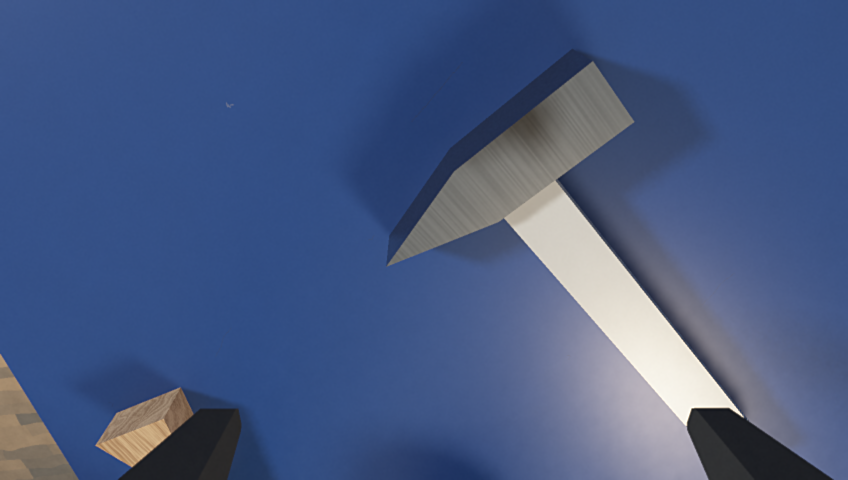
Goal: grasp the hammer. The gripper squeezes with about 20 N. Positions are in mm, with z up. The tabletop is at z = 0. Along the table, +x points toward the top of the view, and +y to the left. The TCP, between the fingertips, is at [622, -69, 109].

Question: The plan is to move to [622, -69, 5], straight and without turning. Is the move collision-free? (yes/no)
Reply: no

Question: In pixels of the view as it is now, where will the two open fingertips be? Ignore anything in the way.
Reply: [322, 201] and [563, 202]

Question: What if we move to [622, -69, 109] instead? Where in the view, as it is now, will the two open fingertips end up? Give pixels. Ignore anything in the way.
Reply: [242, 416] and [691, 415]

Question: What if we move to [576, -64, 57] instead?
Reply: [293, 398] and [569, 398]

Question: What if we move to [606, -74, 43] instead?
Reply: [326, 296] and [604, 297]

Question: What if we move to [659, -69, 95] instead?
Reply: [230, 212] and [699, 214]

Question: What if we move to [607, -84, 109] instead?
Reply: [322, 465] and [743, 464]

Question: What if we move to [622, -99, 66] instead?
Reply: [402, 294] and [731, 294]
